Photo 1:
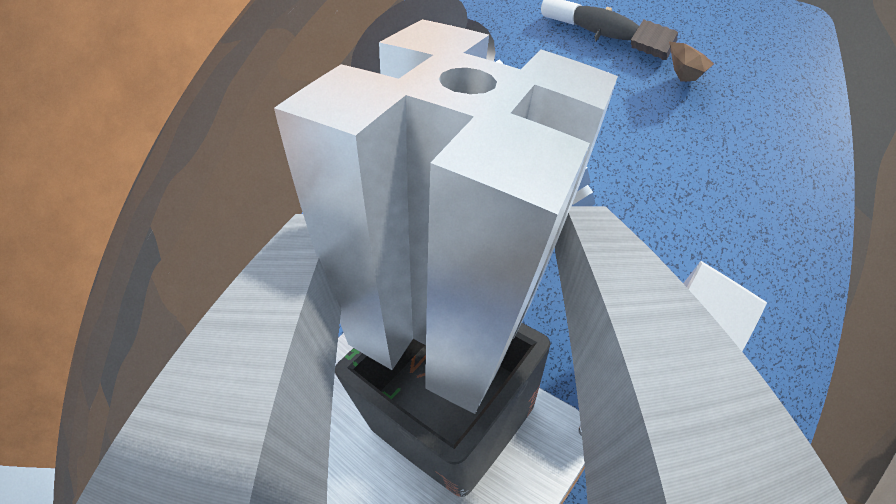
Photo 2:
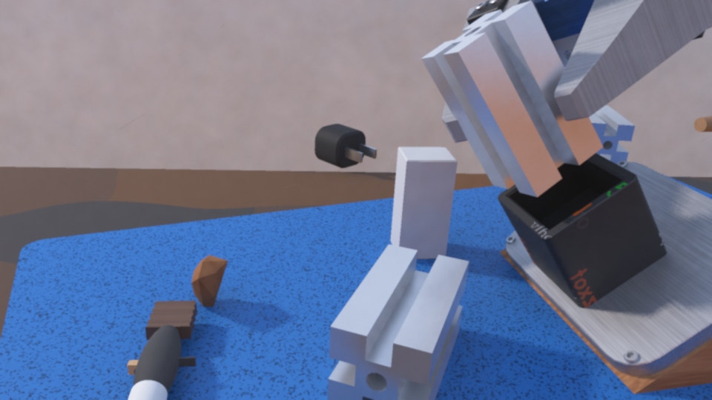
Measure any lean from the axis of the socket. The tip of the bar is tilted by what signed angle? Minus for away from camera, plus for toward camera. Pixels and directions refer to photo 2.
+10°

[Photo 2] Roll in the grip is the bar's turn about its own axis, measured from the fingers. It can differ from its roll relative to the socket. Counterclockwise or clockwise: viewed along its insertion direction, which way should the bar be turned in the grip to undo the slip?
It should be turned counterclockwise in the grip.

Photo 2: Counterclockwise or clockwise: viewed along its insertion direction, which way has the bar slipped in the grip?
It has slipped clockwise in the grip.

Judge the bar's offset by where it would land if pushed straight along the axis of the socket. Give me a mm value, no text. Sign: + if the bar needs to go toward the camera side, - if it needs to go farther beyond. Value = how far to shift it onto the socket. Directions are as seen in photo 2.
-0.6

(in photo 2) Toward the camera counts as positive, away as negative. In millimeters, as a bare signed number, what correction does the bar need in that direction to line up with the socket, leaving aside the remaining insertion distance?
-0.6

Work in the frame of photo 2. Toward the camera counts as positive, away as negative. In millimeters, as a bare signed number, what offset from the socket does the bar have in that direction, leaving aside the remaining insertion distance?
0.6

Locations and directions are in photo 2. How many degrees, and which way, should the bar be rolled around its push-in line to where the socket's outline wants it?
10° clockwise.

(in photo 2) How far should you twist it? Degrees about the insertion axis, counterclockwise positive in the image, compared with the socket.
-10

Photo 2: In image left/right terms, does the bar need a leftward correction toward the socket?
No

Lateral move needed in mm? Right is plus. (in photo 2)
2.1 mm

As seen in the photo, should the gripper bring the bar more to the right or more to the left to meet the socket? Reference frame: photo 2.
It should bring it more to the right.
